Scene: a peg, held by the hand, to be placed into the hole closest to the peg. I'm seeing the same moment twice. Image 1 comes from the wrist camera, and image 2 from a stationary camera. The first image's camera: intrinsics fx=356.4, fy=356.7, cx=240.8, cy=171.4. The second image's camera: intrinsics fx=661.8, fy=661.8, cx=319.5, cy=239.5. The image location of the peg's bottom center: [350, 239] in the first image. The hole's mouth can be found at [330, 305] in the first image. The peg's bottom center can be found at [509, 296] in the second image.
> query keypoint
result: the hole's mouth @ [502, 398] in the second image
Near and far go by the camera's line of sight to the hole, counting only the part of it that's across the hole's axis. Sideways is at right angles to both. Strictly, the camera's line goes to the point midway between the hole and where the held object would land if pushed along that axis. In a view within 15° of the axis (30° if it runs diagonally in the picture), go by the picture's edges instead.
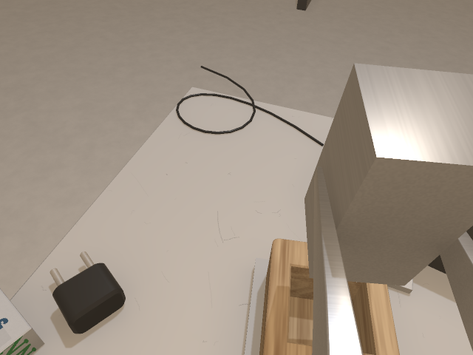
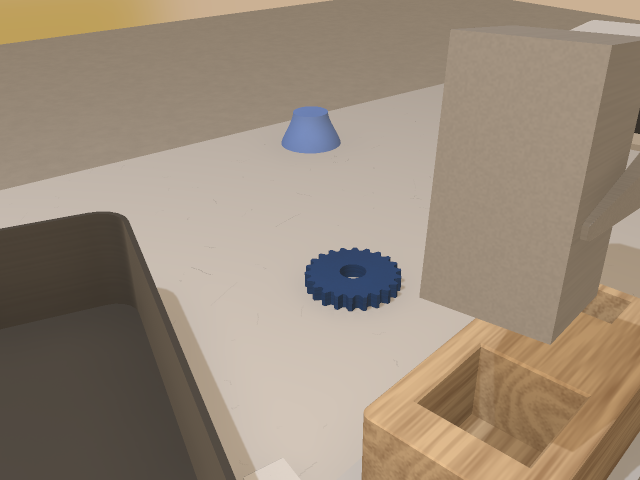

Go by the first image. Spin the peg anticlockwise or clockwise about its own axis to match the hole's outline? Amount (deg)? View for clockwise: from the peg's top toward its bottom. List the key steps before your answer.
Across its bottom, its midline runs from [306, 235] to [394, 242]
Matched to the hole, that would run from [306, 232] to [394, 246]
So it's rolled about 5° anticlockwise
=> clockwise, 5 degrees
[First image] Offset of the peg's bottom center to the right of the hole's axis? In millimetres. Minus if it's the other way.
-3.9
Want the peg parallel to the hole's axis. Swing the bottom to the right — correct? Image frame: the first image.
yes
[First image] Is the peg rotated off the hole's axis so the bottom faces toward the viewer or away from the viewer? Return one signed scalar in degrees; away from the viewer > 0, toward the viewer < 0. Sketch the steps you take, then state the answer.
Bottom at [350, 239]
50 mm back along its center line: [399, 163]
If it were straight, that would be at [389, 149]
The difference has a component of 9.3 px toward the viewer
At about 1.85 px/mm, that's 9.3 / 1.85 = 5.0 mm
Its top leans asin(5.0 / 50) = 6° that way, so its bottom points away from the viewer
=> +6
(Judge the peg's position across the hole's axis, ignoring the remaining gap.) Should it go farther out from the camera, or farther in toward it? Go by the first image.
Farther in toward the camera, 7.2 mm.
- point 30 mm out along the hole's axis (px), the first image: [345, 274]
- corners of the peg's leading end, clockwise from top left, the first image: [304, 198], [385, 206], [404, 286], [309, 278]
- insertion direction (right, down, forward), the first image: [-0.05, 0.72, 0.69]
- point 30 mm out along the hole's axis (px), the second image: [514, 323]
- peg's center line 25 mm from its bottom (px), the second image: [523, 214]
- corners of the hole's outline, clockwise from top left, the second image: [417, 401], [481, 344], [587, 395], [529, 465]
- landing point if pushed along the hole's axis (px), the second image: [491, 412]
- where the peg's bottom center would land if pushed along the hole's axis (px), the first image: [328, 290]
